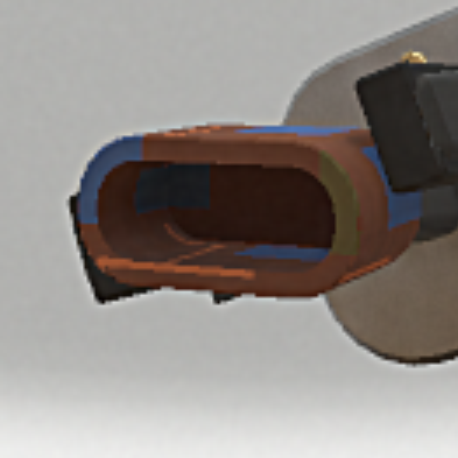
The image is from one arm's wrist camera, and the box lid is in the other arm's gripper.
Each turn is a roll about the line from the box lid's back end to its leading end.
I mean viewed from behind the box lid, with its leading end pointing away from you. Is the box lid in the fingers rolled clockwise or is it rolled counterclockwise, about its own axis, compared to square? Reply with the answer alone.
Counterclockwise
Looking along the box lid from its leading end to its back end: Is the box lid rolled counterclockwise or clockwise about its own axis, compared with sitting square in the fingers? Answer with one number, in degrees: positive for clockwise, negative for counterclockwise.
21
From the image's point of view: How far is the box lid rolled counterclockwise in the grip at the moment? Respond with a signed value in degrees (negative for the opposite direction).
-21
